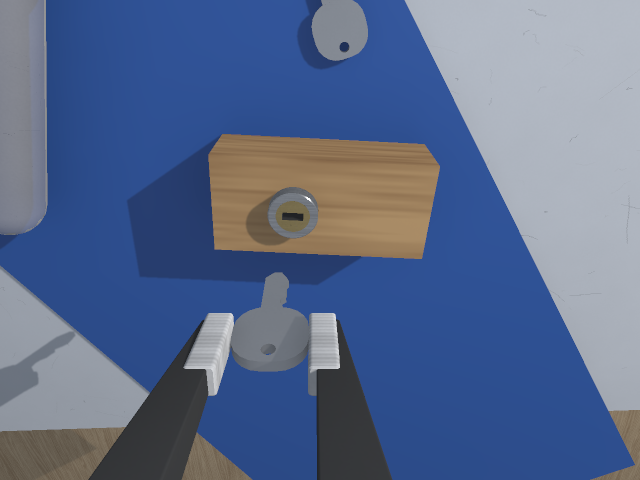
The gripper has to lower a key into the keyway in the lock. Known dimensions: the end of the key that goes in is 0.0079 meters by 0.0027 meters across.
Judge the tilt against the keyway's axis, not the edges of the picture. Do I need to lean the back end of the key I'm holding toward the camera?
Yes.
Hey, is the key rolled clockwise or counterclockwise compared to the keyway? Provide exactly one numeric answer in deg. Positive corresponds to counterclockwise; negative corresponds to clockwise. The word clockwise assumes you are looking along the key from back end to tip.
+2.9
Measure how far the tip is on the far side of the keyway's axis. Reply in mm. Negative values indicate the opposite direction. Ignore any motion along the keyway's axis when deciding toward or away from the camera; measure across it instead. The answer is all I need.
+4.6
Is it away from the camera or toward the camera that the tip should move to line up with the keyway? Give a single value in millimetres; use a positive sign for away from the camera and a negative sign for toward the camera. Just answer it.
-4.6
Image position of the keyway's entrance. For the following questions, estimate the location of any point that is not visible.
(292, 216)
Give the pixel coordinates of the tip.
(278, 275)
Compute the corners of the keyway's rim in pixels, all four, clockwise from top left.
(282, 212), (303, 213), (303, 220), (282, 219)
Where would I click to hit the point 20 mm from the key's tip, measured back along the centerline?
(273, 315)
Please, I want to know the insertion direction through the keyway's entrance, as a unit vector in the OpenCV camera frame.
[0.01, -0.48, 0.88]
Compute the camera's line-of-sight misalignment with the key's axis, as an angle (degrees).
36.6 deg
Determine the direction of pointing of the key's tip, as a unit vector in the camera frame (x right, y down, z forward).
[0.01, -0.51, 0.86]
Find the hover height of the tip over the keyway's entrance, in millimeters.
35.9 mm
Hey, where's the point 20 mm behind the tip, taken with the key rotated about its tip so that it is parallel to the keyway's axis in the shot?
(273, 313)
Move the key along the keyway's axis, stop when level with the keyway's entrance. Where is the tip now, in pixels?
(285, 226)
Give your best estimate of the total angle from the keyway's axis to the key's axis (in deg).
2.2 deg
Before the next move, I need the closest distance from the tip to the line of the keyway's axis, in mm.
5.3 mm
